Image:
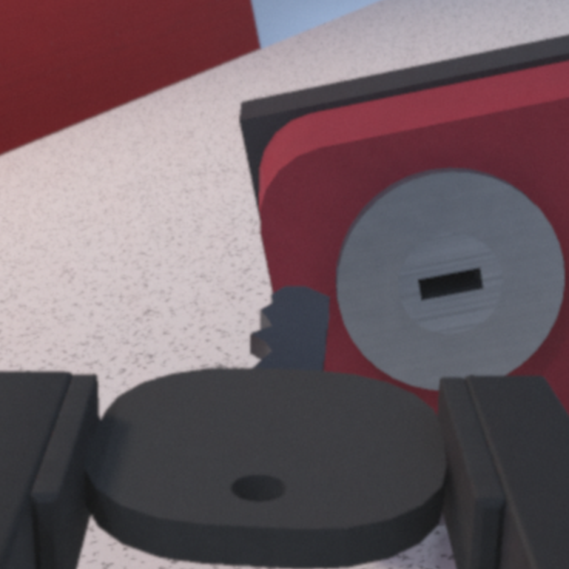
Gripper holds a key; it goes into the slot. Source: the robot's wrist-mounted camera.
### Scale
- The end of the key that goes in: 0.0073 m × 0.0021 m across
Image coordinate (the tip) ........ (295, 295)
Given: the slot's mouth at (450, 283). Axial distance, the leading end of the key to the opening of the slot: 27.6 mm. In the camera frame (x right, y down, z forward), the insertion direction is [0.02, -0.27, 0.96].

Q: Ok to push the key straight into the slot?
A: Not yet. Tilt the key's tail end 6° to the right and 2° nearer to the camera, pivoting on its tip. Twist it 12° anticlockwise, as seen from its tail end. Move the key 17.2 mm to the right and 12.7 mm further from the camera. Then slide it straight in.

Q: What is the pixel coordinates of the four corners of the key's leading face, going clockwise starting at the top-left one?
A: (285, 285), (306, 286), (305, 305), (285, 304)

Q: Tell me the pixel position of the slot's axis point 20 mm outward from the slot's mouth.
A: (476, 331)

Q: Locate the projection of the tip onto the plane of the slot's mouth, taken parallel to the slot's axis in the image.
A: (289, 235)
